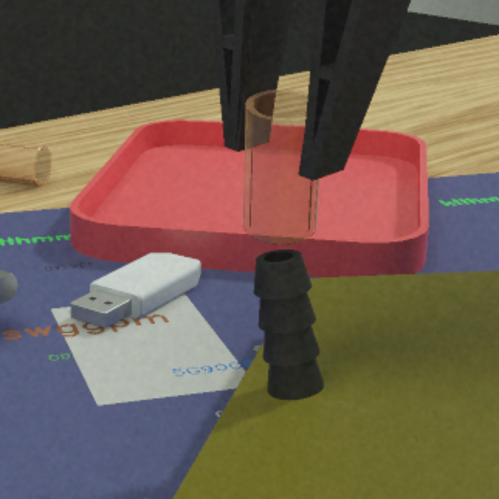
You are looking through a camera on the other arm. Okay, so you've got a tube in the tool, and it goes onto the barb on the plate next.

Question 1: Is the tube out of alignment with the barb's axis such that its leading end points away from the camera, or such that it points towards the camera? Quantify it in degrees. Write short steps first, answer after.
If it were straight, the tube would be seen about 73° from end-on
It's seen about 61° from end-on
Its tail end leans 73 - 61 = 12° towards the camera, so its leading end points away from the camera
=> 12 degrees away
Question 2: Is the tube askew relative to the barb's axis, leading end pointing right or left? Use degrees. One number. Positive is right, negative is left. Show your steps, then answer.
Leading end at (279, 226)
20 mm back along its center line: (283, 136)
If it were straight, that would be at (266, 130)
The difference has a component of 15.4 px right
At about 5.16 px/mm, that's 15.4 / 5.16 = 3.0 mm
Its tail end leans asin(3.0 / 20) = 9° that way, so its leading end points left
=> -9
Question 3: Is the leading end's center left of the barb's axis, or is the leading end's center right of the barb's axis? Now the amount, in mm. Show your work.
Leading end at (279, 226), barb at (278, 256)
Gap along the axis ≈ 4.8 mm
Pushed straight on, it lands at (282, 248)
Its miss has a component of 4.9 px right
Scale that way ≈ 4.99 px/mm
Offset = 4.9 / 4.99 = 1.0 mm
=> 1.0 mm right
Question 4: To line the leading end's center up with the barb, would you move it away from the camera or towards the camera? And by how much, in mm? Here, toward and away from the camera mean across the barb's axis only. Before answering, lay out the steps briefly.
Leading end at (279, 226), barb at (278, 256)
Gap along the axis ≈ 4.8 mm
Pushed straight on, it lands at (282, 248)
Its miss has a component of 7.6 px away from the camera
Scale that way ≈ 1.54 px/mm
Offset = 7.6 / 1.54 = 4.9 mm
=> 4.9 mm towards
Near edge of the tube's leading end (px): (280, 245)
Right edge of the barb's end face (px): (301, 253)
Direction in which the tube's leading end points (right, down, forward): [0.02, 0.85, 0.53]
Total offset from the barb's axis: 5.1 mm
